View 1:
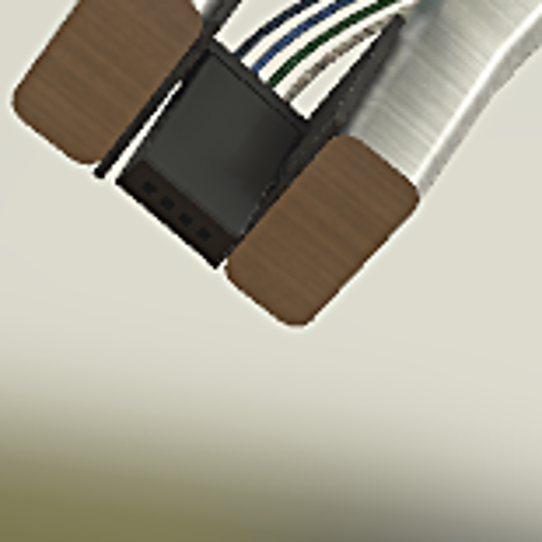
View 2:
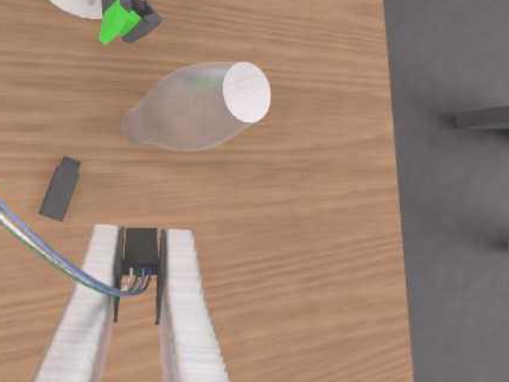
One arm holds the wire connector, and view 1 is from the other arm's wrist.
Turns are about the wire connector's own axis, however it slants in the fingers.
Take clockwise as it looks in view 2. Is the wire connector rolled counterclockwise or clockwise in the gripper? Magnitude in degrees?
4° counterclockwise
